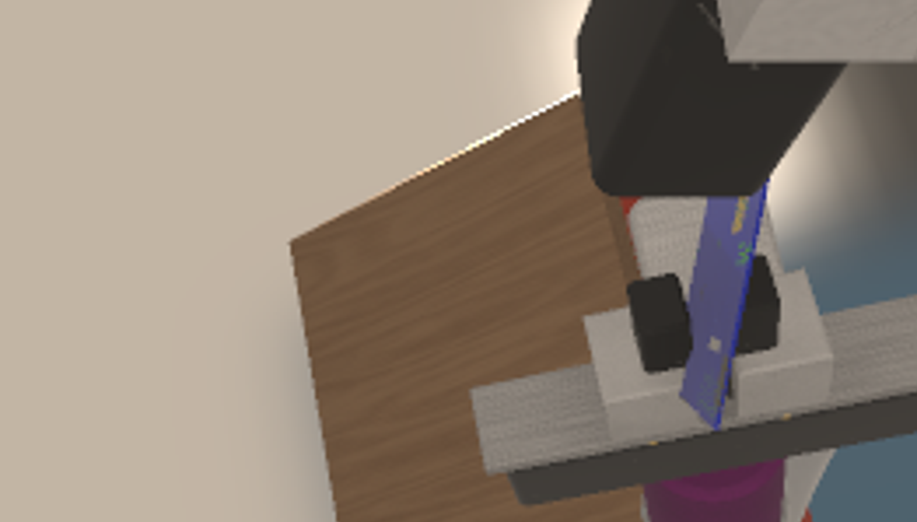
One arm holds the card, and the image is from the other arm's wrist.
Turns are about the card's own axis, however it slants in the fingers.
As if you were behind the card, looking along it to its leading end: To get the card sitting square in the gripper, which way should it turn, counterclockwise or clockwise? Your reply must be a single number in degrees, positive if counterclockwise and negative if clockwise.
-24
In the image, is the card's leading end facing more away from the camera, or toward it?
toward
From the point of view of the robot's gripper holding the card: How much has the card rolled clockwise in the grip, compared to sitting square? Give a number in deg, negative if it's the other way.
-24
